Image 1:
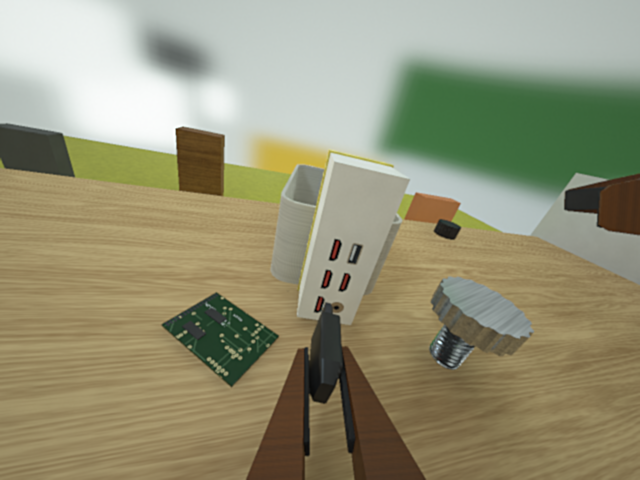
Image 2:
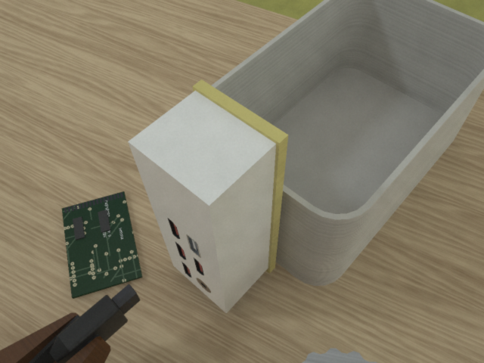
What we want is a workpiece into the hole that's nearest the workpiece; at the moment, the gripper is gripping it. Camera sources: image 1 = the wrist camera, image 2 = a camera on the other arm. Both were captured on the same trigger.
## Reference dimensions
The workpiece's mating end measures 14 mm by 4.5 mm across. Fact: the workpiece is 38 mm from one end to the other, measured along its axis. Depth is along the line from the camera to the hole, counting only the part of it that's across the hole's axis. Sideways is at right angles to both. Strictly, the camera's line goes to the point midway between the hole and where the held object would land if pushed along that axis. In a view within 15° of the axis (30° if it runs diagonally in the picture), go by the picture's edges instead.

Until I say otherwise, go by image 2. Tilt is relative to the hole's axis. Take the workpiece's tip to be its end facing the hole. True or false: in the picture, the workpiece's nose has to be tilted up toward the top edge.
True

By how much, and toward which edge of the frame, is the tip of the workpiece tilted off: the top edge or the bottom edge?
3° toward the bottom edge

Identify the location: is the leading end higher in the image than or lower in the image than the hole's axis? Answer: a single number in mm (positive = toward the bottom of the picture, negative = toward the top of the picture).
-0.8

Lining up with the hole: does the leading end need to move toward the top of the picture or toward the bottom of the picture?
Down

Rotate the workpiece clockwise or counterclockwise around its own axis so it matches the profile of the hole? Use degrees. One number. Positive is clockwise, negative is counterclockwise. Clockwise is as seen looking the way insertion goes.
-4
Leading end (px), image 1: (325, 312)
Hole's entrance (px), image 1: (327, 279)
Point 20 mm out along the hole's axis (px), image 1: (328, 303)
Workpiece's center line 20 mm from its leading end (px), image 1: (324, 348)
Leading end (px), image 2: (135, 292)
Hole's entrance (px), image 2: (181, 251)
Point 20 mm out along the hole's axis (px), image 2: (147, 284)
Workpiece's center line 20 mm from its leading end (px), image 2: (95, 327)
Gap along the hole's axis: 25.5 mm
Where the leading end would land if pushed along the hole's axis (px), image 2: (179, 251)
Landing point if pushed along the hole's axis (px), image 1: (324, 280)

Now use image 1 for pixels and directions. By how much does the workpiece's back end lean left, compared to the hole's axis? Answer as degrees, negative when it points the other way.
+3
